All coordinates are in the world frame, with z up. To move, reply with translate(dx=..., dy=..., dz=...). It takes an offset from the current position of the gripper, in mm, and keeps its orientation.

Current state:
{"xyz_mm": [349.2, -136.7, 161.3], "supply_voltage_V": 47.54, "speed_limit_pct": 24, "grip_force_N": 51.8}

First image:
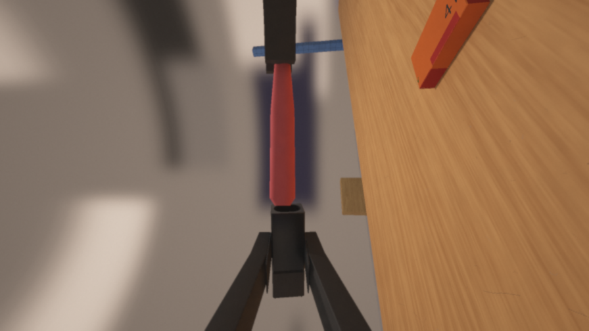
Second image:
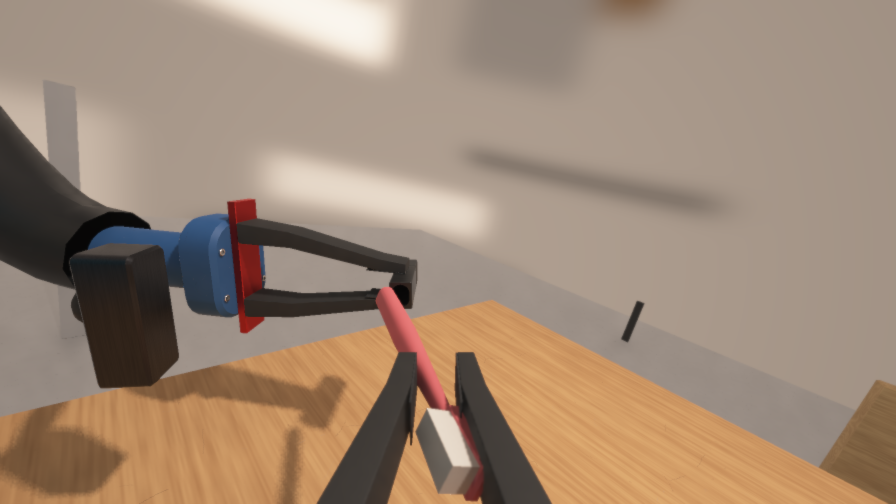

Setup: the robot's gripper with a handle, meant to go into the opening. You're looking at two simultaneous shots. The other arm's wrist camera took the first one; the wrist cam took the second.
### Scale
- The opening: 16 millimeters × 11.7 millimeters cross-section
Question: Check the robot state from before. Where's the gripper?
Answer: [349.2, -136.7, 161.3]
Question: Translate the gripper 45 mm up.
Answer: translate(dx=0.0, dy=0.0, dz=45.0)
